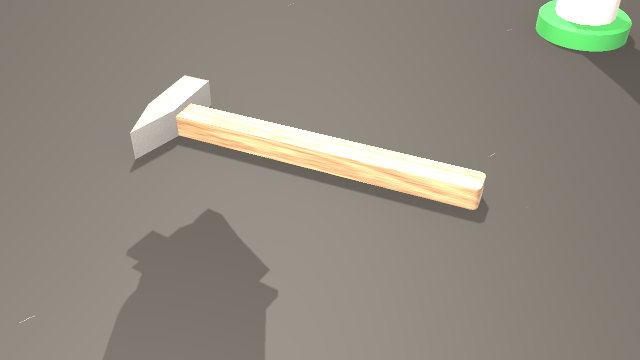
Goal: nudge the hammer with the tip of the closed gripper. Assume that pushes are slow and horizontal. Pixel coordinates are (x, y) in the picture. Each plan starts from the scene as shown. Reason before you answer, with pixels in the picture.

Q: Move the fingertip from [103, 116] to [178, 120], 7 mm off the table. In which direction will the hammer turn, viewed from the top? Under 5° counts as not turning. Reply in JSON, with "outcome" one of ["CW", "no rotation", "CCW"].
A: Center of mass: [194, 116]
The line of the push goes through the center of mass.
That leaves almost no lever to turn it.
Answer: {"outcome": "no rotation"}

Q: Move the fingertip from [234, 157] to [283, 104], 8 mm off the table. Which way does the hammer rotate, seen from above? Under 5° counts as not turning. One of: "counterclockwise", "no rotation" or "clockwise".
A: Center of mass: [194, 116]
Looking along the push, its line passes 54 mm right of the center of mass.
Pushing on the right turns it counterclockwise.
Answer: counterclockwise

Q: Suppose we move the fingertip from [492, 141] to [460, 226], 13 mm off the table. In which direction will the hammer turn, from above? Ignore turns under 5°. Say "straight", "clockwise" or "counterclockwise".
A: Center of mass: [194, 116]
Looking along the push, its line passes 224 mm left of the center of mass.
Pushing on the left turns it clockwise.
Answer: clockwise

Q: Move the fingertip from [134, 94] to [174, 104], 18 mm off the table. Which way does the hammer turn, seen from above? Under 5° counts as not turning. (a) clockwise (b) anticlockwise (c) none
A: Center of mass: [194, 116]
Looking along the push, its line passes 1 mm left of the center of mass.
That leaves almost no lever to turn it.
Answer: c
